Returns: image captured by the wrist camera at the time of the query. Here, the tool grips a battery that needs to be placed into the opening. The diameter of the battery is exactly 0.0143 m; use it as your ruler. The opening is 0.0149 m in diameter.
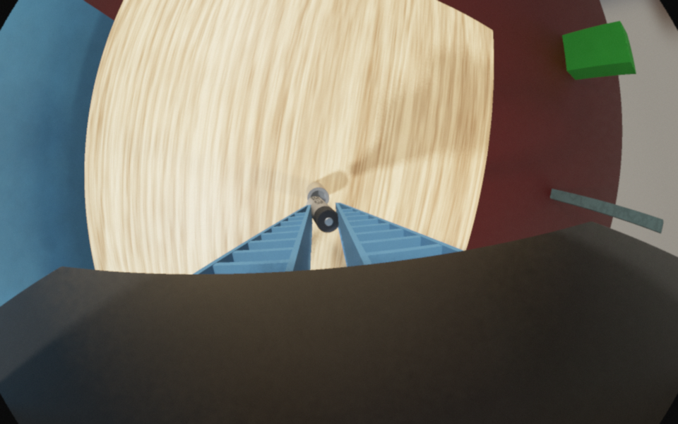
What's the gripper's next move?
Tilt the battery's rear end 6° left, pivoting on its leading end. Move the battery 5.3 mm right and 1.1 mm down in the image. Then slide it straight in.
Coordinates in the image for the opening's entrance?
(318, 198)
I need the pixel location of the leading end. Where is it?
(314, 205)
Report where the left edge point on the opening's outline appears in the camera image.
(310, 198)
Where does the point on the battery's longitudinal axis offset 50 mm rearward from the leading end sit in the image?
(328, 221)
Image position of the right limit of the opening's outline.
(326, 198)
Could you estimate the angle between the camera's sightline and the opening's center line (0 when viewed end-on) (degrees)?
11°
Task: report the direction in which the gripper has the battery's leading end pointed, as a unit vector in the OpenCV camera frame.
[-0.25, -0.22, 0.94]
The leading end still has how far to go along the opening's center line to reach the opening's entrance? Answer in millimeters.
Hard to tell from nearly end-on: probably 27 to 50 mm. A side view would settle it.
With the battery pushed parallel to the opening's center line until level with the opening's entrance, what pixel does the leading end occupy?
(312, 197)
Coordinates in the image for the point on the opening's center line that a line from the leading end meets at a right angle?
(321, 206)
